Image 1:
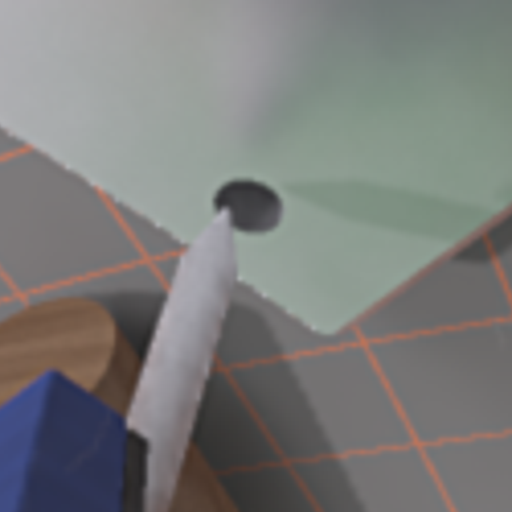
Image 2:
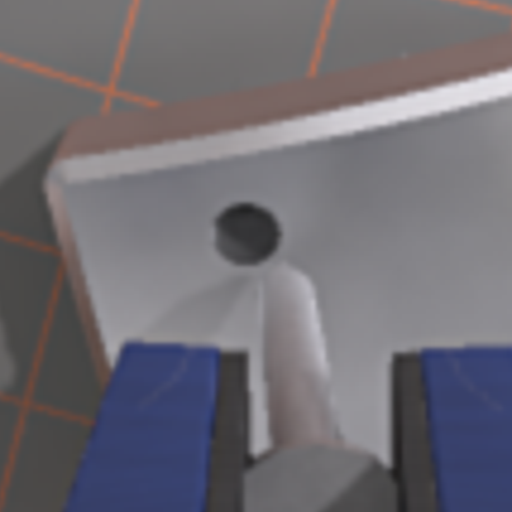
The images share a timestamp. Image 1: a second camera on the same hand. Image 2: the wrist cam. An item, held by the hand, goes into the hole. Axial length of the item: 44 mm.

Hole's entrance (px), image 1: (248, 207)
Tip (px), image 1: (226, 211)
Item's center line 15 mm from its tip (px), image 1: (186, 338)
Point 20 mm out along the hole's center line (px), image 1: (199, 372)
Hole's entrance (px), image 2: (246, 234)
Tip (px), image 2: (281, 265)
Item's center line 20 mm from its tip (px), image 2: (293, 357)
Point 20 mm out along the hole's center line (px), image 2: (251, 319)
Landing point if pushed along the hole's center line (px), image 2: (279, 247)
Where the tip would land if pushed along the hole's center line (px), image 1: (237, 178)
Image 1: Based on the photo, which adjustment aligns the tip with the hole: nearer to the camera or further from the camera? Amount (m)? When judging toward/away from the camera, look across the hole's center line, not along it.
Further, 0.0028 m
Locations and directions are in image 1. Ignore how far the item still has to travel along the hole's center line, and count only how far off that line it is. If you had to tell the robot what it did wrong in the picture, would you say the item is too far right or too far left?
I'd say it's too far left.
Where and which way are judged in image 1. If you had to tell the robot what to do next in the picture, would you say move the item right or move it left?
I'd say move it right.
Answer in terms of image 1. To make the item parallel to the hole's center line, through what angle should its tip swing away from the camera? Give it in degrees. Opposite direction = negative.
0.0
